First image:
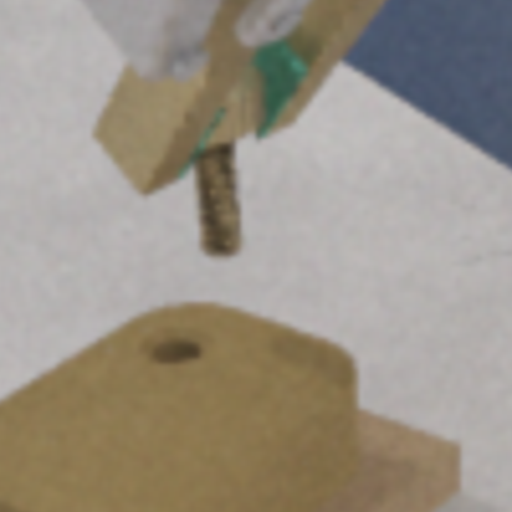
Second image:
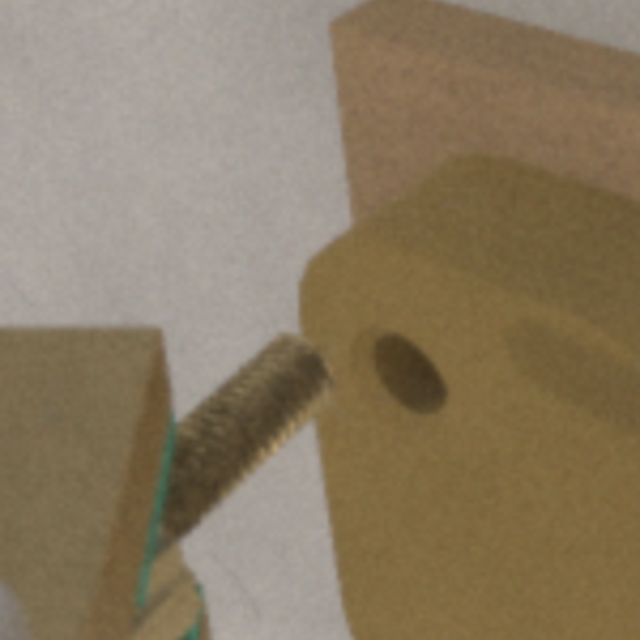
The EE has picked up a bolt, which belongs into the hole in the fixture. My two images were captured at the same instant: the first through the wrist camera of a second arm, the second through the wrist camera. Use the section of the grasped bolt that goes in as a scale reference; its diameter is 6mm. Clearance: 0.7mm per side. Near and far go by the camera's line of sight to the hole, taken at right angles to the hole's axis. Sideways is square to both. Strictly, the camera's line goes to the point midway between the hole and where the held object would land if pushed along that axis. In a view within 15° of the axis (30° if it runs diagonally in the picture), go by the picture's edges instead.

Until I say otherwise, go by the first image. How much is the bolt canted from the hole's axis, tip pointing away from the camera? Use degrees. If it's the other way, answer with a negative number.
3.6

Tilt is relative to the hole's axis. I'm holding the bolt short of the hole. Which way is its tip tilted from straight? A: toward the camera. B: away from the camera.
B

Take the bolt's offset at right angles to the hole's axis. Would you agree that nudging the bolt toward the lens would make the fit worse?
No

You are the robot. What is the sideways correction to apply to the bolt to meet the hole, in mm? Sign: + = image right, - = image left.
-7.6 mm

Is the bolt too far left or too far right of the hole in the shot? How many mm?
Right, 7.6 mm
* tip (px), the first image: (221, 248)
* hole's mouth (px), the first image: (175, 344)
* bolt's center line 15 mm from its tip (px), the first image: (213, 148)
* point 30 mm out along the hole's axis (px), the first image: (154, 139)
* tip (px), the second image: (306, 366)
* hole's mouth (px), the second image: (398, 383)
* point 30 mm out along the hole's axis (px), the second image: (115, 618)
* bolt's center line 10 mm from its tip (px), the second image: (210, 452)
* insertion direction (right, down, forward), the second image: [0.61, -0.54, 0.58]
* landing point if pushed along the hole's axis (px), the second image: (406, 289)
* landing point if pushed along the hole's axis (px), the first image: (227, 319)

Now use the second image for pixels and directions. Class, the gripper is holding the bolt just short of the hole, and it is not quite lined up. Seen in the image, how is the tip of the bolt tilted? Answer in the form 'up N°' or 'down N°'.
up 3.5°
